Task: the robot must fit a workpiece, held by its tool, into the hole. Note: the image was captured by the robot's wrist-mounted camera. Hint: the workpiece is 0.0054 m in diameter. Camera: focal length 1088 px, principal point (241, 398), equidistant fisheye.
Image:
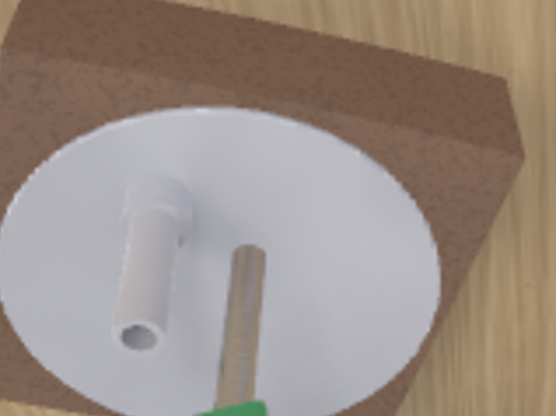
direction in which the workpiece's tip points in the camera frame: [0.07, -0.73, 0.68]
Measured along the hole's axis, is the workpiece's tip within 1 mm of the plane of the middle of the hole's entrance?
no
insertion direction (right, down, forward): [0.04, -0.76, 0.64]
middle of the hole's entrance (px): (138, 338)
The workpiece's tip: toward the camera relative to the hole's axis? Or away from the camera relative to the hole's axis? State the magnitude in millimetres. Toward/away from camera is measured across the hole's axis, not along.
toward, 27.9 mm
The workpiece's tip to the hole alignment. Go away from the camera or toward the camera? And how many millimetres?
away, 27.9 mm
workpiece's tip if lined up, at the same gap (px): (134, 364)
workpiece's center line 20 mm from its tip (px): (239, 346)
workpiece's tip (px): (249, 257)
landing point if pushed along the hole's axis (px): (250, 231)
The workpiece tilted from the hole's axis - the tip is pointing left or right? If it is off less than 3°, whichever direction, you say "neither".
neither
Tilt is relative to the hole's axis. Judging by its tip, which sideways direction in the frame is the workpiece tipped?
Right
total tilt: 3°
